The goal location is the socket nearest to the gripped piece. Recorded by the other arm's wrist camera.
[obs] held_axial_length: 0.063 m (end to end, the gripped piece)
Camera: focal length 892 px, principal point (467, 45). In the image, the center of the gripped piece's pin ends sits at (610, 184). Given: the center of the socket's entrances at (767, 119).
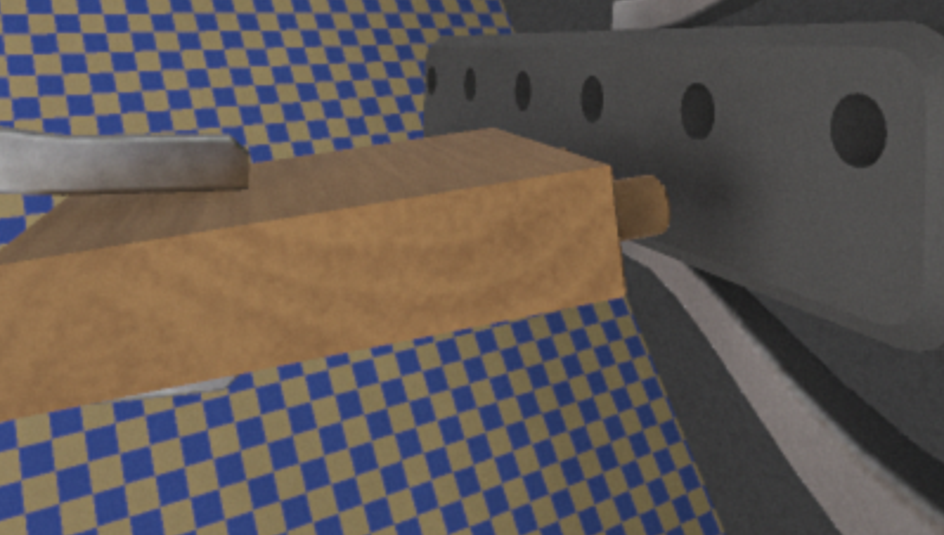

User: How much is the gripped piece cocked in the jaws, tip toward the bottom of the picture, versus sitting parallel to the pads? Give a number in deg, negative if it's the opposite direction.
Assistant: -8
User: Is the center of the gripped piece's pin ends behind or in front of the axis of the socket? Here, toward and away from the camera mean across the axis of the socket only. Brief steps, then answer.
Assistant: Tip at (610, 184), socket at (767, 119)
Gap along the axis ≈ 12.8 mm
Pushed straight in, it lands at (701, 181)
Its miss has a component of 68.8 px away from the viewer
Scale that way ≈ 5.28 px/mm
Offset = 68.8 / 5.28 = 13.0 mm
Answer: Behind
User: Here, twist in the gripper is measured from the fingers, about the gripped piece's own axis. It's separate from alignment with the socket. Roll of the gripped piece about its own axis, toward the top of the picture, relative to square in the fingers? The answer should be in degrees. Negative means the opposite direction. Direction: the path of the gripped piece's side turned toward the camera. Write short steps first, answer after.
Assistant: Across its tip, its midline runs from (607, 159) to (613, 209)
Square in the fingers, that would run from (607, 159) to (613, 209)
So it's rolled about 0°
Answer: 0
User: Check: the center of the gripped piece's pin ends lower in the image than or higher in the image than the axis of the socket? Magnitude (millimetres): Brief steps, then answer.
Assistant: Tip at (610, 184), socket at (767, 119)
Gap along the axis ≈ 12.8 mm
Pushed straight in, it lands at (701, 181)
Its miss has a component of 60.2 px toward the bottom of the picture
Scale that way ≈ 8.59 px/mm
Offset = 60.2 / 8.59 = 7.0 mm
Answer: Lower, 7.0 mm
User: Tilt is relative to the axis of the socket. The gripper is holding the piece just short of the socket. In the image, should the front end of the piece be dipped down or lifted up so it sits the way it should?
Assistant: down
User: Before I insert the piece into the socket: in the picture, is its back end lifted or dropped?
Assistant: Dropped
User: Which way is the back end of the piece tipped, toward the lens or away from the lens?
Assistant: Away from the lens
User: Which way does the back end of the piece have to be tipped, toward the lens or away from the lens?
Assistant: Toward the lens
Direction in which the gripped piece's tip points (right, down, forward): [0.97, -0.12, 0.23]
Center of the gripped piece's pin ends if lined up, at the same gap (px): (668, 120)
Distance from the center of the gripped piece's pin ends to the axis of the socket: 14.8 mm
